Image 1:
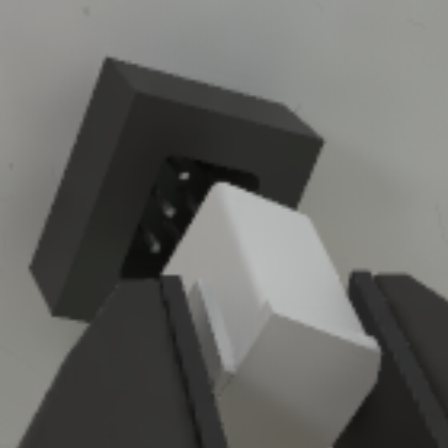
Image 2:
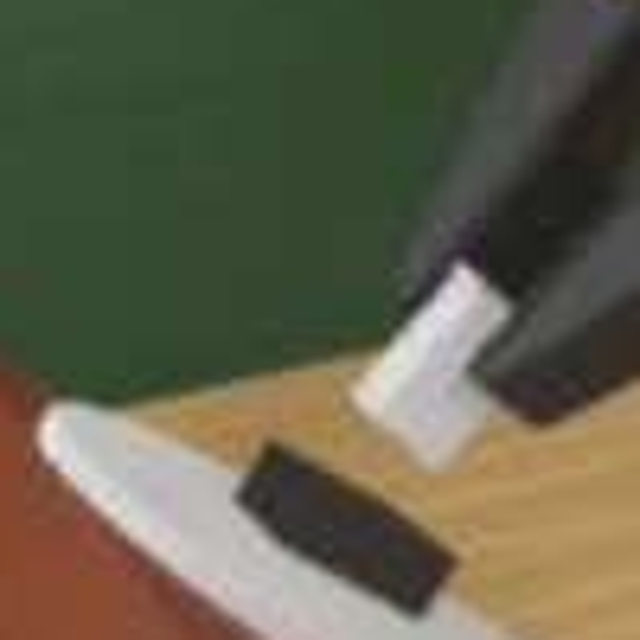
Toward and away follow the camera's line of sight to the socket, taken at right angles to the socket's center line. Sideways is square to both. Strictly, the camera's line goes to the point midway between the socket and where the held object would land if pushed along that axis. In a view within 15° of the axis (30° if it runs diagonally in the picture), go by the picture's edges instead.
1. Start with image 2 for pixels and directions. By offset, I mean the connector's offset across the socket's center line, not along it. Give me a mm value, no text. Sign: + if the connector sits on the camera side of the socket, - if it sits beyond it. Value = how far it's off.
1.0
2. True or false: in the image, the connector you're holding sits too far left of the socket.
True
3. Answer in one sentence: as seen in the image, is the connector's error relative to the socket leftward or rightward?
Its error is leftward.
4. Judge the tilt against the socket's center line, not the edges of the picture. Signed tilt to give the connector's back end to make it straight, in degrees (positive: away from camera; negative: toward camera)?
+5°
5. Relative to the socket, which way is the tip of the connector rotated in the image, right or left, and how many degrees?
Left, 9 degrees
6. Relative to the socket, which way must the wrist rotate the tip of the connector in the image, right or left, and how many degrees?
Right, 9 degrees
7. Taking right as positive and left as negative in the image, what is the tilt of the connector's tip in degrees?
-9°
